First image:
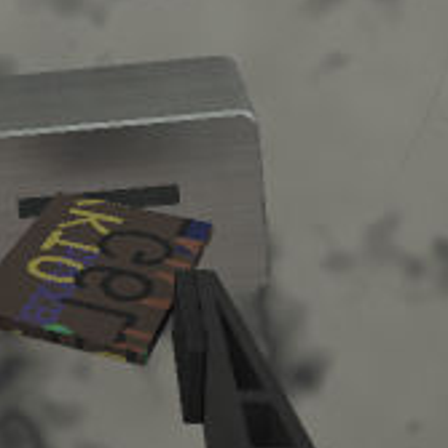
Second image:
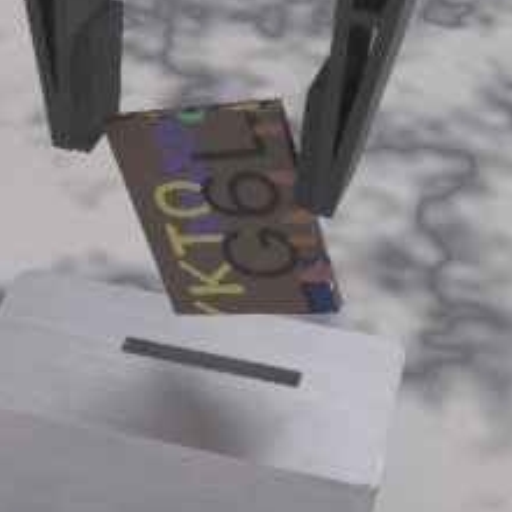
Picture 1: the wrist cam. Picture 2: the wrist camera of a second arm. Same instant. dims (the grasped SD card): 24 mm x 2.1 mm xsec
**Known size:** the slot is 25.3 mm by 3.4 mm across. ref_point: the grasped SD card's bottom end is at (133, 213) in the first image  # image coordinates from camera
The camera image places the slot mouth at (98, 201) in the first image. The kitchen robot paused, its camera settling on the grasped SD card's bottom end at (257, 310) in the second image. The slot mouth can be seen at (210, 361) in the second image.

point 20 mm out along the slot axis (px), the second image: (221, 248)
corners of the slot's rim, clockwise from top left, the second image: (126, 335), (302, 372), (298, 388), (119, 351)
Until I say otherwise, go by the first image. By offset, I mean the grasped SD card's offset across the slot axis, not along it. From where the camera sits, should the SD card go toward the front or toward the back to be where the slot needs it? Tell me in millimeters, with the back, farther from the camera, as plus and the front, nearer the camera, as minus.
+2.3 mm
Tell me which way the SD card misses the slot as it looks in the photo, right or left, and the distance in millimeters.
Right, 5.3 millimeters
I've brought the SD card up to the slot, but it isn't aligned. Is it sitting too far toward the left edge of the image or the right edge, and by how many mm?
The right edge, 5.3 mm
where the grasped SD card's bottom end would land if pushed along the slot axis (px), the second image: (251, 359)
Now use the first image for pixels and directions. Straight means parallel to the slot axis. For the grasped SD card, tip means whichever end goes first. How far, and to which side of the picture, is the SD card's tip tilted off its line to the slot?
21.1° to the right
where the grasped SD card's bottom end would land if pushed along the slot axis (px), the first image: (131, 185)
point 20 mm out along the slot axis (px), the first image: (100, 267)
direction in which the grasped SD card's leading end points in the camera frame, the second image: [0.34, 0.75, 0.56]
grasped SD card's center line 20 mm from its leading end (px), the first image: (85, 284)
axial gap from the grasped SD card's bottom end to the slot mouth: 9.0 mm
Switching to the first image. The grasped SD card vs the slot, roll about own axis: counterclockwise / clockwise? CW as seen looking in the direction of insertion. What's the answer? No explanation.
clockwise
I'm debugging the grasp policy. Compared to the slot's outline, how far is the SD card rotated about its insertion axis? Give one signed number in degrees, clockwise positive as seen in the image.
6.9°
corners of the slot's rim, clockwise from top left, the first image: (16, 198), (178, 184), (180, 204), (19, 218)
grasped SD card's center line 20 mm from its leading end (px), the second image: (215, 189)
